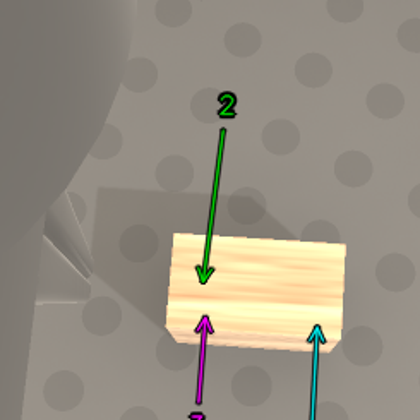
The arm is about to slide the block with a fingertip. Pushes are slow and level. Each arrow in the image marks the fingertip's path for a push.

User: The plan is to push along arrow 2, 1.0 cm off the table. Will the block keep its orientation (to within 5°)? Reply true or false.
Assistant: false
